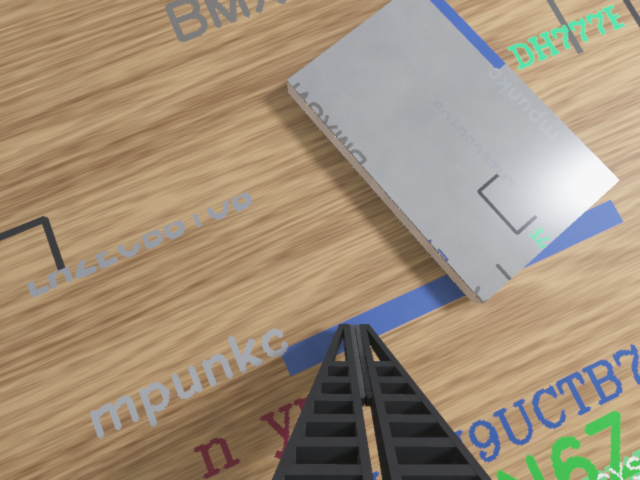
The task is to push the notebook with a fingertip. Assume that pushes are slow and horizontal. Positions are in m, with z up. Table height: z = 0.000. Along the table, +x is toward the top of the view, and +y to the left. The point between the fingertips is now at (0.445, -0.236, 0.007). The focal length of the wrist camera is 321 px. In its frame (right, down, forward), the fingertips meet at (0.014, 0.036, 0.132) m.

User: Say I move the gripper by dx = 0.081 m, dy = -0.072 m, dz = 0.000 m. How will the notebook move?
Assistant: It slides, and turns counterclockwise by about 35° (seen from above).
